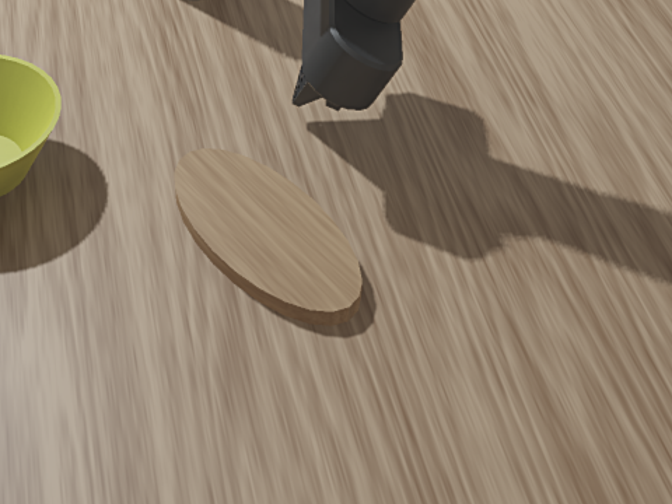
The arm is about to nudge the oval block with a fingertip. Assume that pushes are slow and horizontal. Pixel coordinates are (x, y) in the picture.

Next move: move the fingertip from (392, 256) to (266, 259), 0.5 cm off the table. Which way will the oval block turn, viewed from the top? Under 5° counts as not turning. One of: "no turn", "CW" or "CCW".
CW
